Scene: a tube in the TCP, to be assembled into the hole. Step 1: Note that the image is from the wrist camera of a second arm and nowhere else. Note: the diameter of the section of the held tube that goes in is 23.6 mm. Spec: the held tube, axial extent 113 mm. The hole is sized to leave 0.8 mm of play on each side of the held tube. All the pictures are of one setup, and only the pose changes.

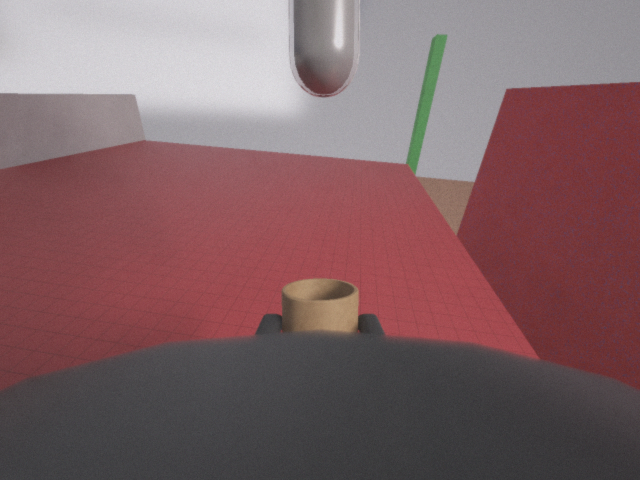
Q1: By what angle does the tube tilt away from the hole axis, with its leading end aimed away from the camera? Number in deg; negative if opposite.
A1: 0.0

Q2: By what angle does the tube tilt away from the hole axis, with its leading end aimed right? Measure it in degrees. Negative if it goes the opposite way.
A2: 0.0
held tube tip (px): [323, 94]
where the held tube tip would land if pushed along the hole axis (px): [323, 287]

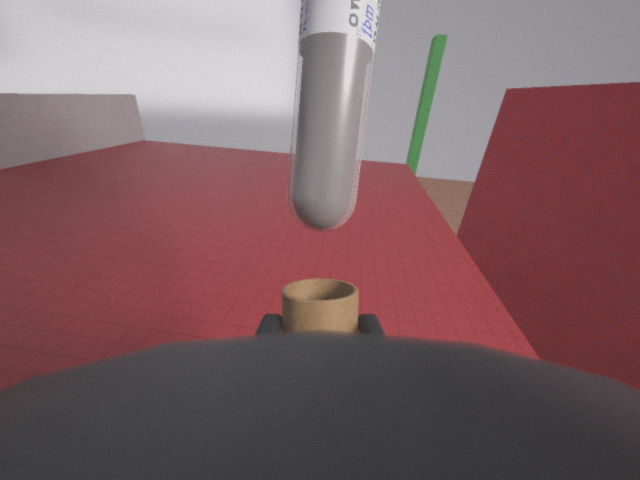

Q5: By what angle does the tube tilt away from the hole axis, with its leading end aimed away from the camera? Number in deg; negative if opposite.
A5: 3.6

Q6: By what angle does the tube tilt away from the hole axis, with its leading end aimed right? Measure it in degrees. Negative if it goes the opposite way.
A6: -5.6
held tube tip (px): [318, 230]
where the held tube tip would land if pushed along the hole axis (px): [318, 289]

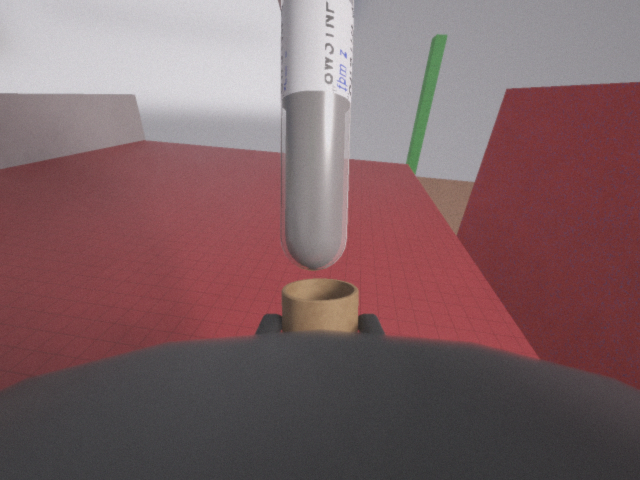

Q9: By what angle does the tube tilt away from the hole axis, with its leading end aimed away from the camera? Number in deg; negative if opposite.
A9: -1.3

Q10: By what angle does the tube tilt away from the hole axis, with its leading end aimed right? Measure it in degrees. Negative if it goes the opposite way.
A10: -1.2
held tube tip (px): [312, 269]
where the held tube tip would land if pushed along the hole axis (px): [313, 289]

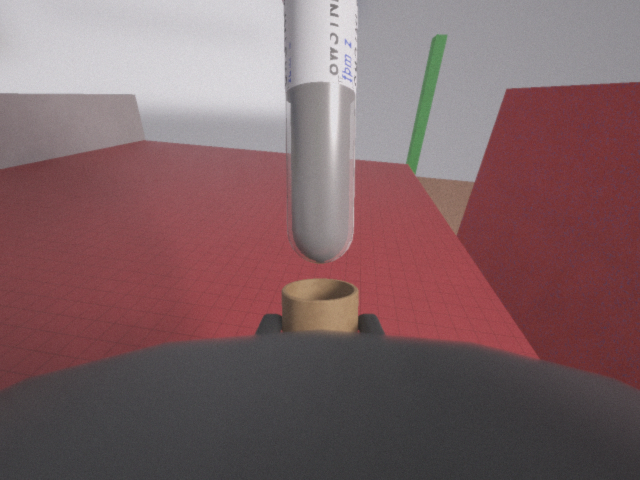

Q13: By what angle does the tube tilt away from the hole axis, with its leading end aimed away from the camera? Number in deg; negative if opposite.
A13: -0.1

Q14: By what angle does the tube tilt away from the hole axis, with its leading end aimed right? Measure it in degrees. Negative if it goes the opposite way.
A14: -0.1
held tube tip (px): [320, 262]
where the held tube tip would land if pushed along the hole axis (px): [320, 288]

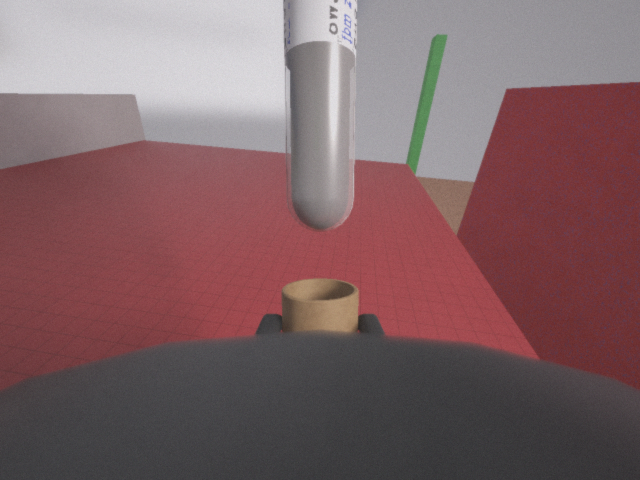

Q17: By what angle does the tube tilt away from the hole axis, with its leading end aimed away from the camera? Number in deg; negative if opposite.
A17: 0.0

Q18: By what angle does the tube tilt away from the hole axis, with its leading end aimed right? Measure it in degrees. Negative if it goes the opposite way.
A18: 0.0
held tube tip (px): [320, 231]
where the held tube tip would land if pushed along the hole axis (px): [320, 288]

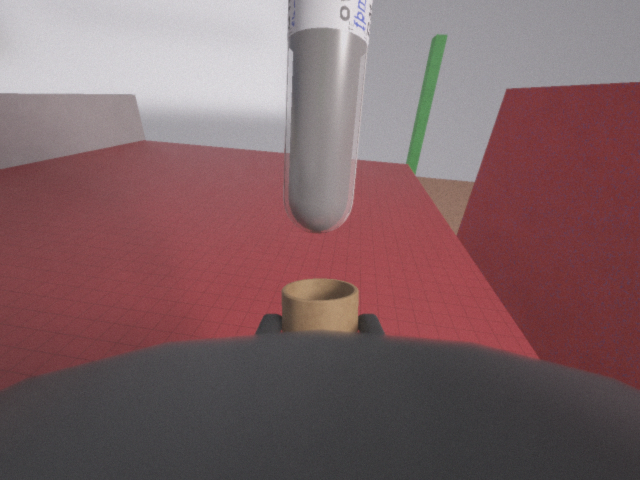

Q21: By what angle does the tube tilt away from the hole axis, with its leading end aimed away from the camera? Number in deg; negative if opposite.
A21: 8.2

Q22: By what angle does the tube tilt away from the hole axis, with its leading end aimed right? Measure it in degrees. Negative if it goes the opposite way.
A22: -3.6
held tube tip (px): [316, 232]
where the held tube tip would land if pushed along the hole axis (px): [316, 290]

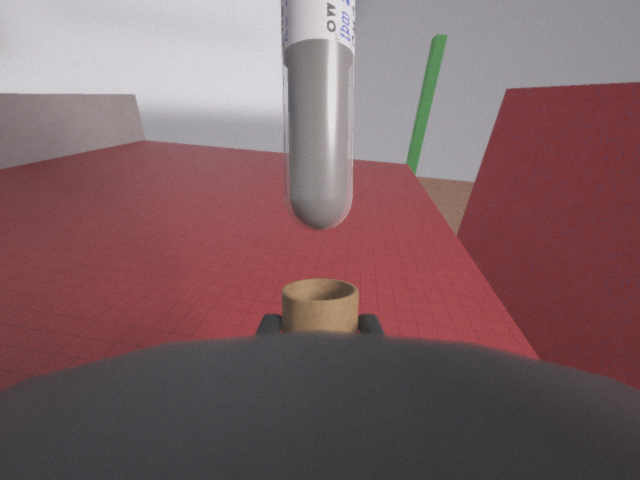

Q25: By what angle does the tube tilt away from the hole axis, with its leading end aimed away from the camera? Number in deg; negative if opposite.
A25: 0.0

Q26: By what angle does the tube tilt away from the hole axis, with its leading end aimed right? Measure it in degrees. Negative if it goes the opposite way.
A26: 0.1
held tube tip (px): [318, 230]
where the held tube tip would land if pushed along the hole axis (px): [318, 288]

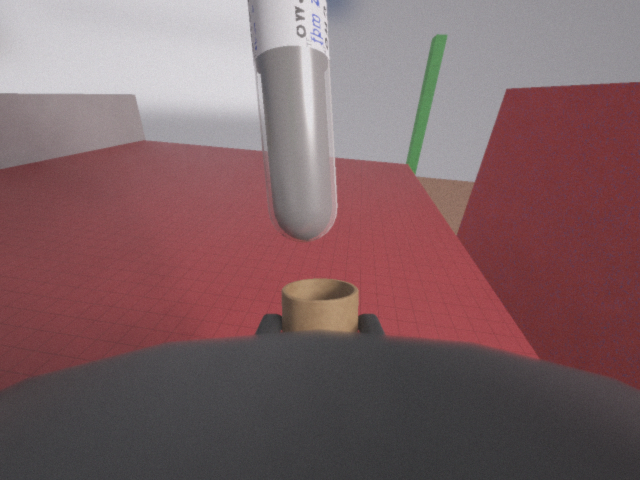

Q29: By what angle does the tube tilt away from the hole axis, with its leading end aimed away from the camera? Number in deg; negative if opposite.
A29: 2.5

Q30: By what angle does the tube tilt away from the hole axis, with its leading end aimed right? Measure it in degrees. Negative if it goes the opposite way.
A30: 3.9
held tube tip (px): [305, 241]
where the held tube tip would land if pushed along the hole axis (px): [305, 290]
